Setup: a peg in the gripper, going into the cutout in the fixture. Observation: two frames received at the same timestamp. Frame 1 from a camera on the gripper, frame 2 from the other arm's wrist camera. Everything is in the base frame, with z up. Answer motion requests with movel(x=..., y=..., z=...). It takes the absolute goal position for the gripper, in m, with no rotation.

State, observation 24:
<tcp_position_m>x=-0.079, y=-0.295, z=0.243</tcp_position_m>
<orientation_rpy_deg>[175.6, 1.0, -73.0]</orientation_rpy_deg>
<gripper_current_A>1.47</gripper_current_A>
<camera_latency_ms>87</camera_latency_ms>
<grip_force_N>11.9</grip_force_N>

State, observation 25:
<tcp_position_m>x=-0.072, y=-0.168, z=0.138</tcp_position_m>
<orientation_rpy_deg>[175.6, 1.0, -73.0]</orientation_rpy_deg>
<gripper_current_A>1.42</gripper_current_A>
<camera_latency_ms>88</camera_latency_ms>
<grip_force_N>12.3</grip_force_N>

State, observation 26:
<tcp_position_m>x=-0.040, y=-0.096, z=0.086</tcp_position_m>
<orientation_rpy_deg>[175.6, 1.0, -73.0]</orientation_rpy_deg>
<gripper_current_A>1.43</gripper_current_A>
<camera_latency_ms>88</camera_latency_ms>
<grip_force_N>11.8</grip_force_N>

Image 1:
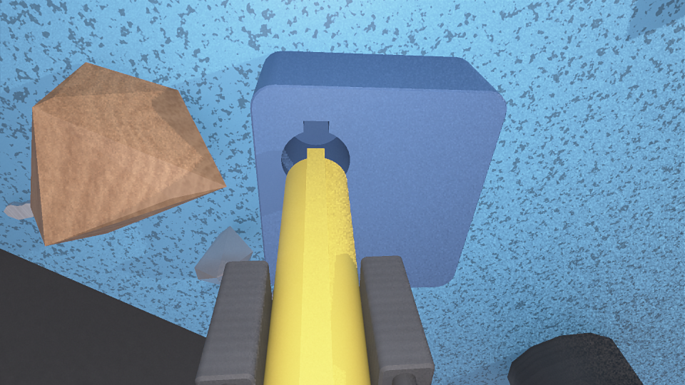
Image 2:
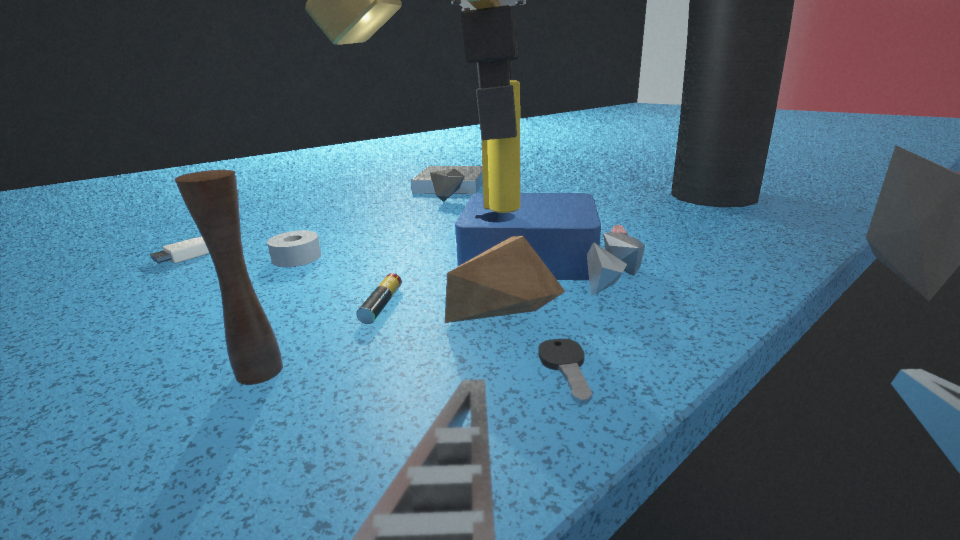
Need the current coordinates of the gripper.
x=-0.040, y=-0.096, z=0.086

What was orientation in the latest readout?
[175.6, 1.0, -73.0]
